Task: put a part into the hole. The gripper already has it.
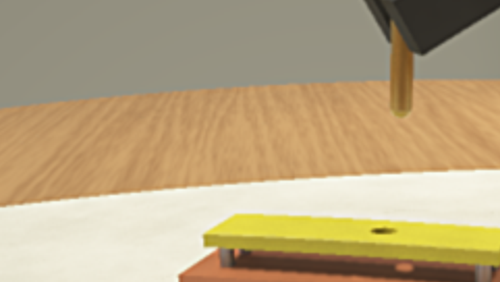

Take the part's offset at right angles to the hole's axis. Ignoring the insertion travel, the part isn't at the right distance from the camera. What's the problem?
It's too far from the camera.

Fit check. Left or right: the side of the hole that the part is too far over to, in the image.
Right
